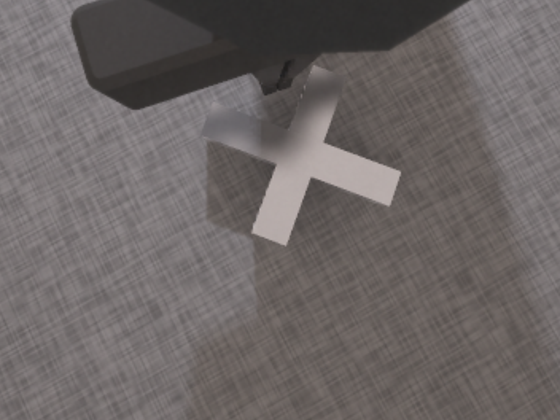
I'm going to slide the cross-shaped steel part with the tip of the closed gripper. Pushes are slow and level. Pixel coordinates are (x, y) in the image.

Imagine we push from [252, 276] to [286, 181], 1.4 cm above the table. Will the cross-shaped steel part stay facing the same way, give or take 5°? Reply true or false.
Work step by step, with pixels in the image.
In the image, it goes mostly up.
The center of mass is at [297, 155].
The push's line passes through the center of mass.
Pushing up, through the center of mass, slides it with almost no turn.
Answer: true
